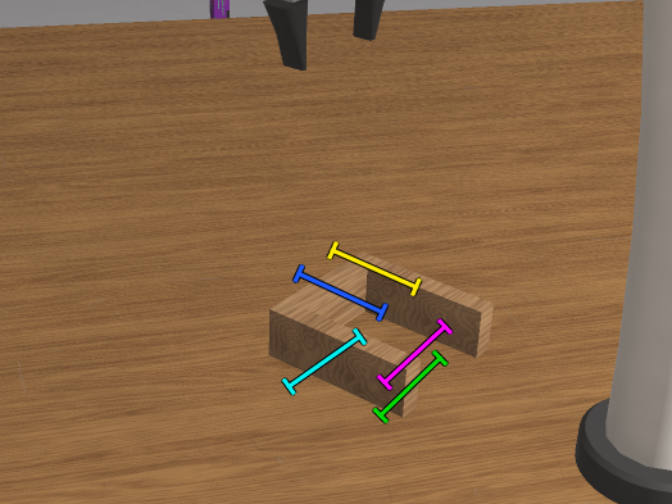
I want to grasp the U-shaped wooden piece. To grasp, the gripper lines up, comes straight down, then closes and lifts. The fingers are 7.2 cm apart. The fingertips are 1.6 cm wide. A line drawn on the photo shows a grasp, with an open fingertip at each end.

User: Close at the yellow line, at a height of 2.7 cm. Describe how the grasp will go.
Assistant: A finger hits the U-shaped wooden piece on the way in.
